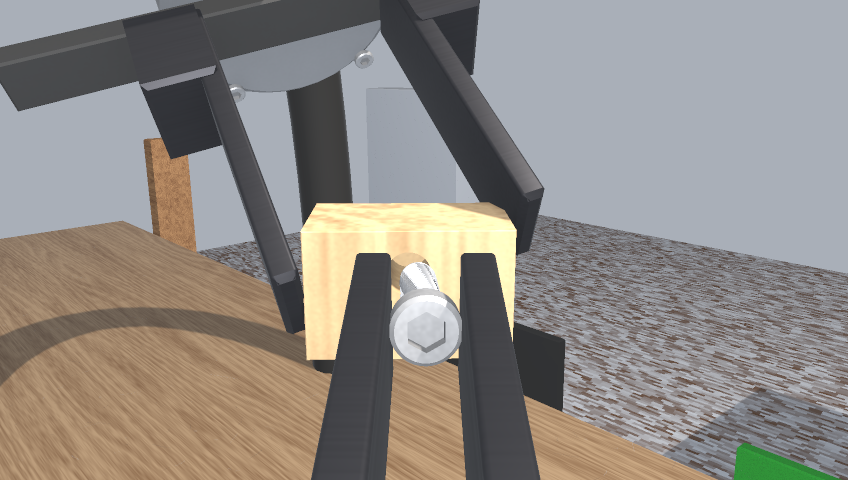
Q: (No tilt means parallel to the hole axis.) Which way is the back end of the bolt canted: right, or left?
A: It's canted right.
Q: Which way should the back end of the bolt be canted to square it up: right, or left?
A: It should be canted left.
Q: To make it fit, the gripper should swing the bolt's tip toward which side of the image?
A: Right
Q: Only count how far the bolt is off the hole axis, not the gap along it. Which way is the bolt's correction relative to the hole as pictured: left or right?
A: Left
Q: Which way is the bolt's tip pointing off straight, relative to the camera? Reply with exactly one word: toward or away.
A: away
